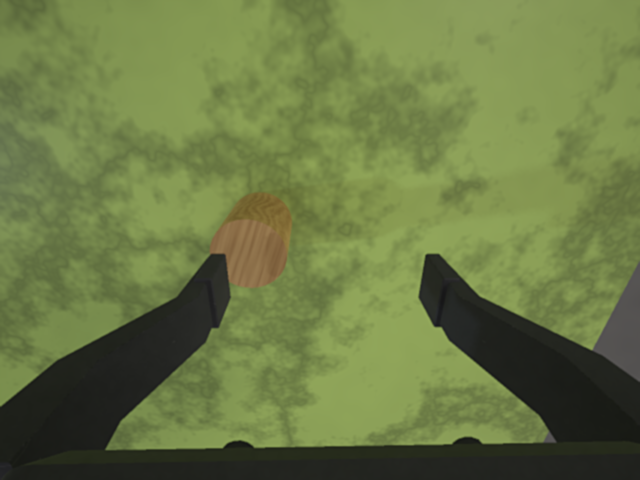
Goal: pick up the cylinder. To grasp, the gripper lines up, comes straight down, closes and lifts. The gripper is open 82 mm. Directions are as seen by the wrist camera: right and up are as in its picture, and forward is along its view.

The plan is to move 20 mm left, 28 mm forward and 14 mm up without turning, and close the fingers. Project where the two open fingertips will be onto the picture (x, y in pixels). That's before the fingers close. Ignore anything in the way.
[204, 242] and [365, 242]

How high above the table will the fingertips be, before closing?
26 mm

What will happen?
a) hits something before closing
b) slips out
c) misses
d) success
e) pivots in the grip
d
